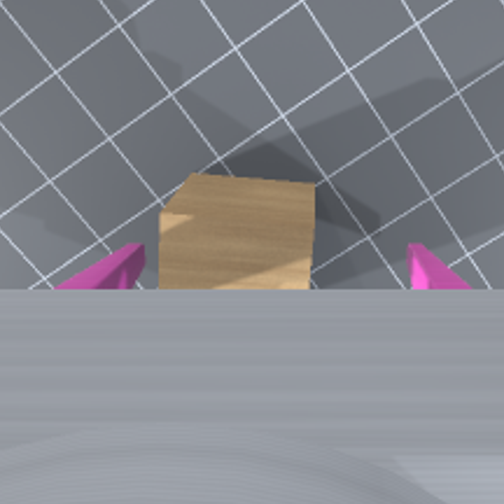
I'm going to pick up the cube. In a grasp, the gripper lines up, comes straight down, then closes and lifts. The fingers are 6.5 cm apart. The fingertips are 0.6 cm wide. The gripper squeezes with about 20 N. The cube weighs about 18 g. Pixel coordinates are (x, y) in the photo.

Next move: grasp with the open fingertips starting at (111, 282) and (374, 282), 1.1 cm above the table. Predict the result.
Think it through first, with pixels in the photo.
Way in: clear.
The fingers overlap it by 2.0 cm from their tips.
Width at the pads: 3.1 cm
Once gripped, the pads press on it about 5° from head-on.
Weight: about 18 g
Center of mass: (243, 259), 0.8 cm horizontally from the middle of where it's gripped
The pads can hold that.
Answer: It's held firmly, and lifts cleanly.
